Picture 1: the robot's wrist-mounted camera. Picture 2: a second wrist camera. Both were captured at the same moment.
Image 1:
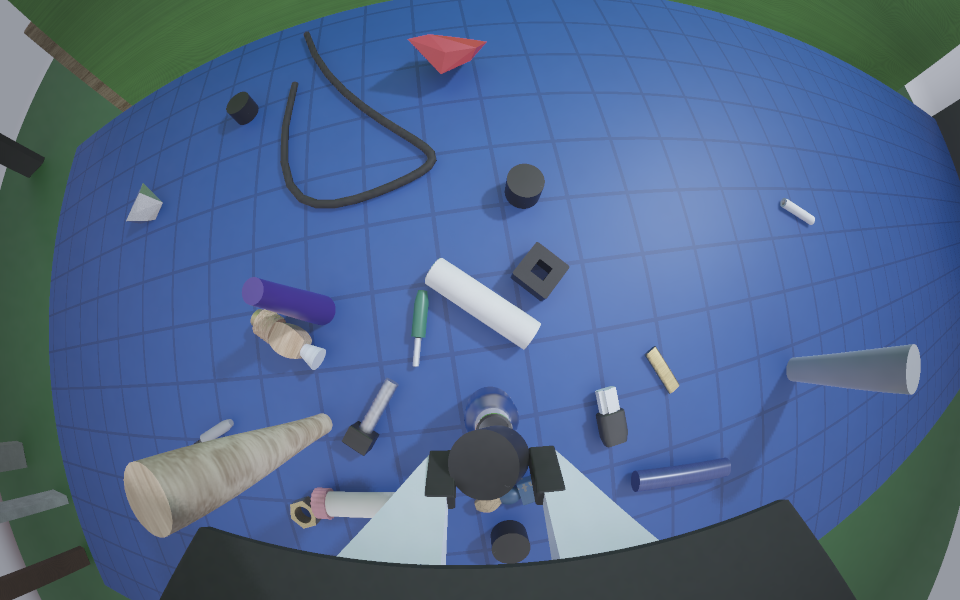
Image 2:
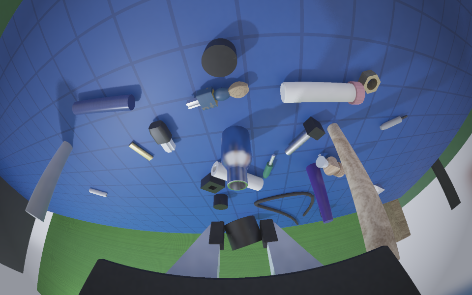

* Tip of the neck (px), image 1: (494, 431)
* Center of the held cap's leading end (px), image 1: (498, 456)
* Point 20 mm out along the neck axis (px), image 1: (496, 442)
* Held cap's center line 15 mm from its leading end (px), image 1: (486, 463)
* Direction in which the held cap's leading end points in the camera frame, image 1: [0.30, 0.26, 0.92]
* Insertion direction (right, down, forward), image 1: [-0.01, 0.13, 0.99]
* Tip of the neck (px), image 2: (237, 185)
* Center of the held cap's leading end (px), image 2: (239, 221)
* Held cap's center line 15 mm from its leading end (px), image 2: (246, 240)
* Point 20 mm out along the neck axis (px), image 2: (238, 208)
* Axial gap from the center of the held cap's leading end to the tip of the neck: 32 mm
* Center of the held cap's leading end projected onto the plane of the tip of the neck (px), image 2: (237, 184)
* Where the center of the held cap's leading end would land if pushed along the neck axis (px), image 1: (494, 436)

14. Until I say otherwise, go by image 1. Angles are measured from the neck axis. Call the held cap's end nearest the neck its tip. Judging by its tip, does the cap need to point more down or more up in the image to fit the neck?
up

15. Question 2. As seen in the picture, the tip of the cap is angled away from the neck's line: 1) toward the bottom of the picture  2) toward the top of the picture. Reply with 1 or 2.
1

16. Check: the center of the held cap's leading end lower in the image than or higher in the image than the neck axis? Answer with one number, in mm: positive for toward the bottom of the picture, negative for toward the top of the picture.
2

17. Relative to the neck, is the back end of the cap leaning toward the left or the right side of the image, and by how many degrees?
Toward the left side, 18 degrees

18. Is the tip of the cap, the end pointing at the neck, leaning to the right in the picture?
Yes

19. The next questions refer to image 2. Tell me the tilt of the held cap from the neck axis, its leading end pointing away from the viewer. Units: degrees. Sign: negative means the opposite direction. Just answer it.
-9

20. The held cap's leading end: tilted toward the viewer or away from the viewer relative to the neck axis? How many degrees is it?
Toward, 9°
